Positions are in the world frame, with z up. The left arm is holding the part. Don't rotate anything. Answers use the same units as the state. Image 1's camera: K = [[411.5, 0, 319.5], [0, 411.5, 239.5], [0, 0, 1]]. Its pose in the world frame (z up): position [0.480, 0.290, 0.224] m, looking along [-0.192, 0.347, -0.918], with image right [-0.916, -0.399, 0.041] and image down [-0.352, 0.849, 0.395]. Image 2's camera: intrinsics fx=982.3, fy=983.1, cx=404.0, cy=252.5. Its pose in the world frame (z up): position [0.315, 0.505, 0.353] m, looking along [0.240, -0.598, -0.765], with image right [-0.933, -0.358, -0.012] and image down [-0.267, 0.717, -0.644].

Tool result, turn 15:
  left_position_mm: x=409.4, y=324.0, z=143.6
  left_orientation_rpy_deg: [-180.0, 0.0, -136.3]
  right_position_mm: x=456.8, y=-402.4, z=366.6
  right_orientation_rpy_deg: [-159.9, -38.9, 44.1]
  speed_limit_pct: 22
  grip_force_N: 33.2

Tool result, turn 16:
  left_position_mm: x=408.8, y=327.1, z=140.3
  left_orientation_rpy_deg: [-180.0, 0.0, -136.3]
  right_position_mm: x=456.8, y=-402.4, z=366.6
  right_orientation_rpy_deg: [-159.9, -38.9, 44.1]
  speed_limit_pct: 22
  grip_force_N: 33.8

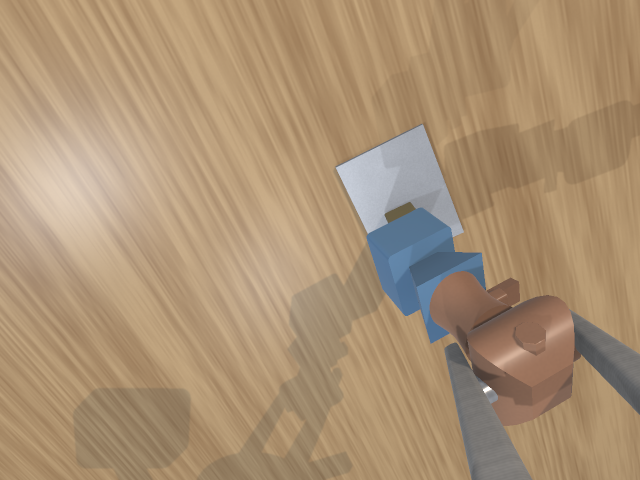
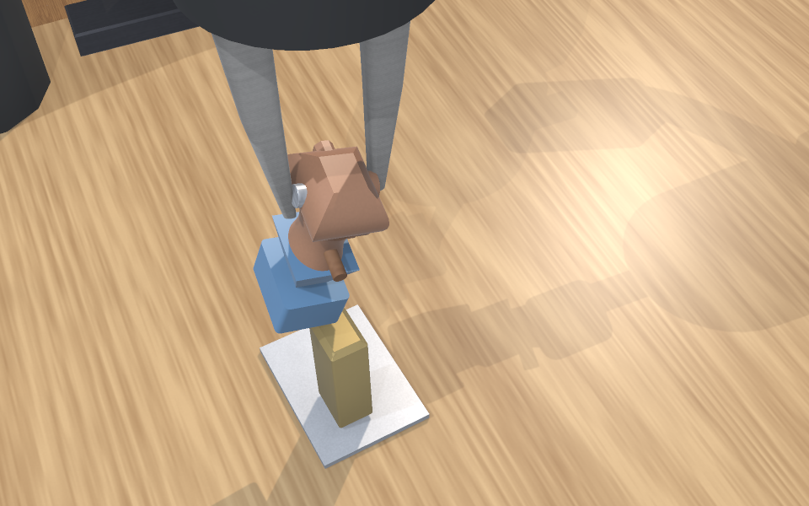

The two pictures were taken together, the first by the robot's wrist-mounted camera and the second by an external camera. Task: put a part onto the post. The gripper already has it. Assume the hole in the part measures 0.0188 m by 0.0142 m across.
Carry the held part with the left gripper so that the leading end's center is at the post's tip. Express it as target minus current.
x=-16.7, y=4.0, z=-7.4

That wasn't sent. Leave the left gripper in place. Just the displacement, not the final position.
x=0.0, y=0.0, z=0.0
